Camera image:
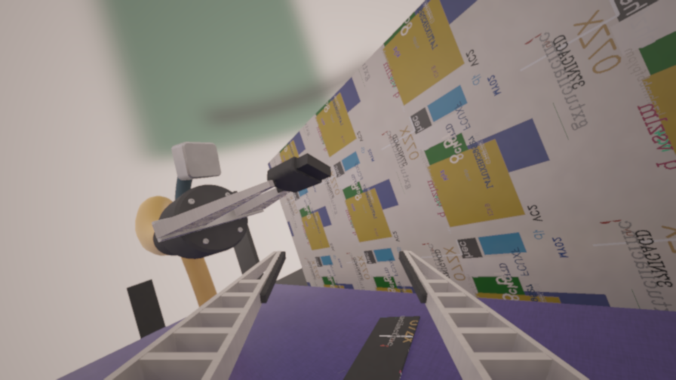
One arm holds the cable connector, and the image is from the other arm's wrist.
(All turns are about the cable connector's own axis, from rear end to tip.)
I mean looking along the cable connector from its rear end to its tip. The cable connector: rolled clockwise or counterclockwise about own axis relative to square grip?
counterclockwise

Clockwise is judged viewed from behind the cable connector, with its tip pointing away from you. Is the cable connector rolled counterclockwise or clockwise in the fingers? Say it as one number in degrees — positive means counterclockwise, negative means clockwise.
26.6

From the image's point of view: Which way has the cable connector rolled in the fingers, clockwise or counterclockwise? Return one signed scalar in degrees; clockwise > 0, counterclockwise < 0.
26.6
